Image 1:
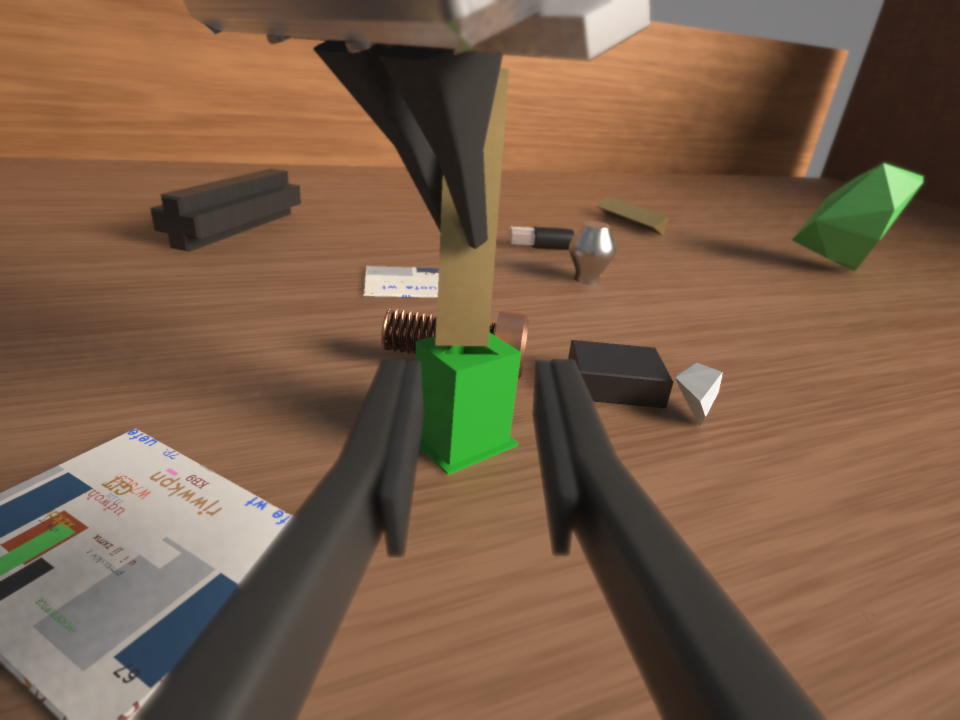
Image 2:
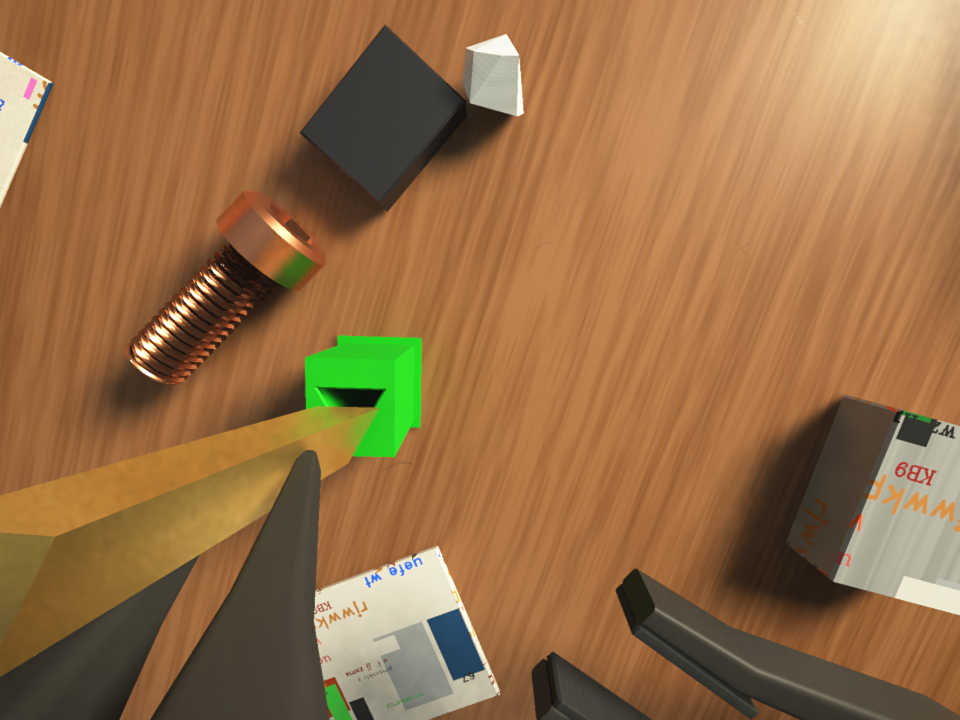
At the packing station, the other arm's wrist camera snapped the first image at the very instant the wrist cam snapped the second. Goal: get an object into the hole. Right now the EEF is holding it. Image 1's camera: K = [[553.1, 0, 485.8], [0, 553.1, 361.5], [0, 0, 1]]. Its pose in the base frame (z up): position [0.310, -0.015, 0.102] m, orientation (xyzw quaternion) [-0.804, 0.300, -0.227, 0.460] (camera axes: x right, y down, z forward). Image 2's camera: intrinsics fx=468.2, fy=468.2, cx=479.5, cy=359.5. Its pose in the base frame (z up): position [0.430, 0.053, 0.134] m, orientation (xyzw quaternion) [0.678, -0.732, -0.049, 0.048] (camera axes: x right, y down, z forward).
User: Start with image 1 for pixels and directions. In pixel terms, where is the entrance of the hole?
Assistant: (468, 346)
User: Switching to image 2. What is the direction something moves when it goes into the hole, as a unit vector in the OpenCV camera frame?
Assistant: [0.00, -0.14, 0.99]
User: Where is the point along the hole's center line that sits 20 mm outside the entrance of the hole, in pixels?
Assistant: (320, 434)
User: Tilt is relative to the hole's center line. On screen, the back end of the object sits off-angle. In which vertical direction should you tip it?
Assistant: Down
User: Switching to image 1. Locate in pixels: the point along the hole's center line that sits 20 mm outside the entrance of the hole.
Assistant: (474, 278)
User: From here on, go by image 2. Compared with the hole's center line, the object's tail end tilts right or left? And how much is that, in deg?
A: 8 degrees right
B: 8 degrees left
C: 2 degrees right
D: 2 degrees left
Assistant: B
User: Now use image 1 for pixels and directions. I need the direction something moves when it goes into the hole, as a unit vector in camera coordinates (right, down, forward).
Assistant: [-0.09, 0.88, 0.47]
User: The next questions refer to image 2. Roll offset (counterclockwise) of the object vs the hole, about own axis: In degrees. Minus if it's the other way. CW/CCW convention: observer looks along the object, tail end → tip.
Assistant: 2
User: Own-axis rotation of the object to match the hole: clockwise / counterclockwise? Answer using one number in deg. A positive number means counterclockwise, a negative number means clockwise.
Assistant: -2
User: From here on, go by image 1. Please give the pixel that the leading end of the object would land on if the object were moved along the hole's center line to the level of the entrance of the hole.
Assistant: (459, 349)
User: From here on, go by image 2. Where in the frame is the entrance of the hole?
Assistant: (350, 408)
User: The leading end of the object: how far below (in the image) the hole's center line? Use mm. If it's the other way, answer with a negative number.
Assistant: 3.3
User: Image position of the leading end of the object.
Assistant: (348, 425)
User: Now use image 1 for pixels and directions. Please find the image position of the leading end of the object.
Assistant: (459, 341)
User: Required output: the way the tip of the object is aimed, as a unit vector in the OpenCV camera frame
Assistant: [-0.07, 0.95, 0.31]
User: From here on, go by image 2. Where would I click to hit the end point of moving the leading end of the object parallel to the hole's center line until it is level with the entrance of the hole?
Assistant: (351, 422)
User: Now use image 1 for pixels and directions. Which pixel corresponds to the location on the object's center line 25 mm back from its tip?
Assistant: (465, 249)
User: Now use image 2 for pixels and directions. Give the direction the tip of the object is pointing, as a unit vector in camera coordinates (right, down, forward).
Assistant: [0.14, -0.04, 0.99]
